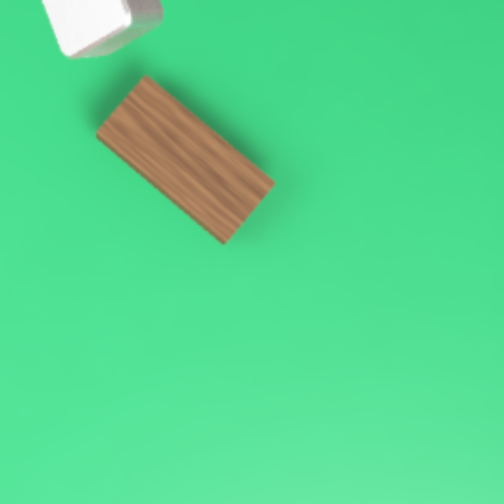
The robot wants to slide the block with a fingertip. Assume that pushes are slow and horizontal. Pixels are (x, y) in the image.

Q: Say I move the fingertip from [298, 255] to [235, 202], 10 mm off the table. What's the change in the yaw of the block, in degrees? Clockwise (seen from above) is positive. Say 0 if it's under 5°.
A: 0
